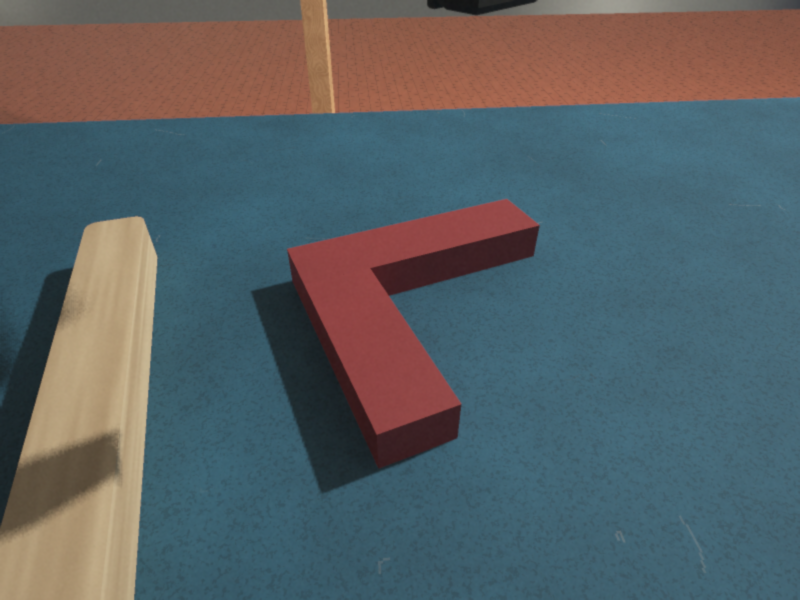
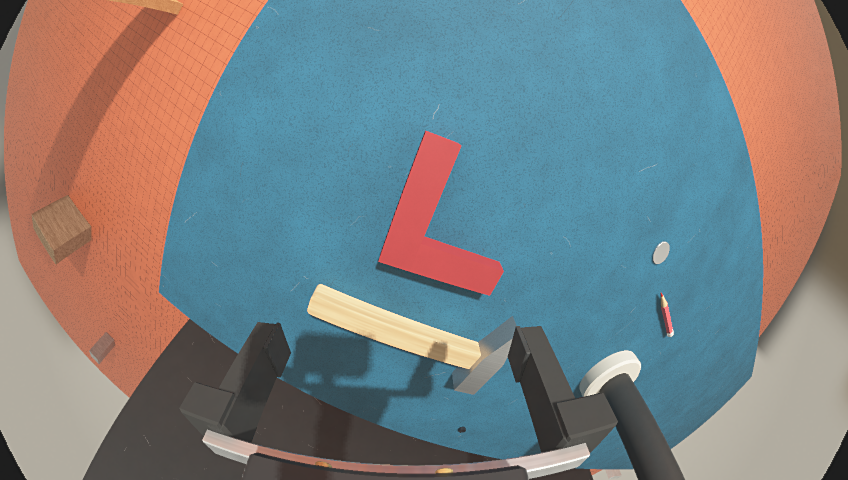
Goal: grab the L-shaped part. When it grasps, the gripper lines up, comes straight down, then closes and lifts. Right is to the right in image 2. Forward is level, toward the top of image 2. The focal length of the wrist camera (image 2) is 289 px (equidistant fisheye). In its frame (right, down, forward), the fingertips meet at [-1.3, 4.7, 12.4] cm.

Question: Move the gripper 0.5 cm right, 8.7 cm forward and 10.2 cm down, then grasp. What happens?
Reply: It slips out as the fingers close.

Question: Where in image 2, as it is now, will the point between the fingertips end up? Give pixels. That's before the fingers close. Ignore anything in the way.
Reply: [409, 126]
